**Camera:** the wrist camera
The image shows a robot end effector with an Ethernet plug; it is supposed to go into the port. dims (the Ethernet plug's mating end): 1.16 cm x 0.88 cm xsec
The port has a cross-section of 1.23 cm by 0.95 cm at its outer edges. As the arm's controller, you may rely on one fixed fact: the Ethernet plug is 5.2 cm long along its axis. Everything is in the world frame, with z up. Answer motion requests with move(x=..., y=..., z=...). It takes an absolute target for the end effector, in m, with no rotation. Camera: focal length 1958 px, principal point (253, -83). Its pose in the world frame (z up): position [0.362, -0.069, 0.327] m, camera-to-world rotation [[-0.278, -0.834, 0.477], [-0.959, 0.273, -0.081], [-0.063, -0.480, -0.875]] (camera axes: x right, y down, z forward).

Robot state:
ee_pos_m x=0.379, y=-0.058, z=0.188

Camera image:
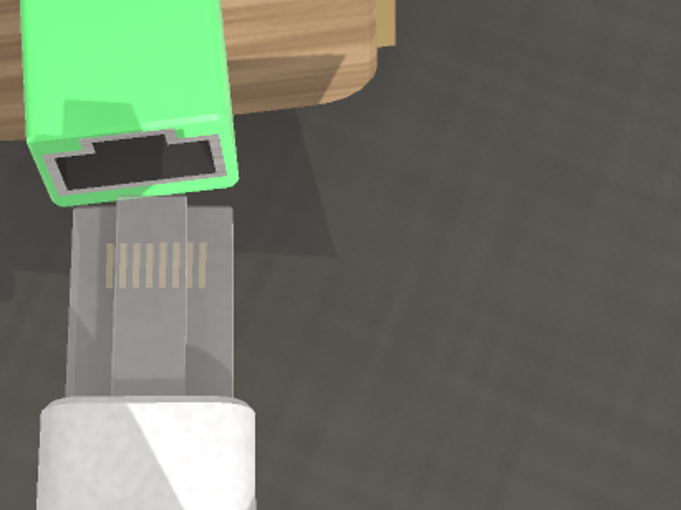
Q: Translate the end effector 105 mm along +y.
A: move(x=0.379, y=0.047, z=0.188)
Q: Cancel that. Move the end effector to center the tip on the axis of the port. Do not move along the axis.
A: move(x=0.379, y=-0.056, z=0.178)
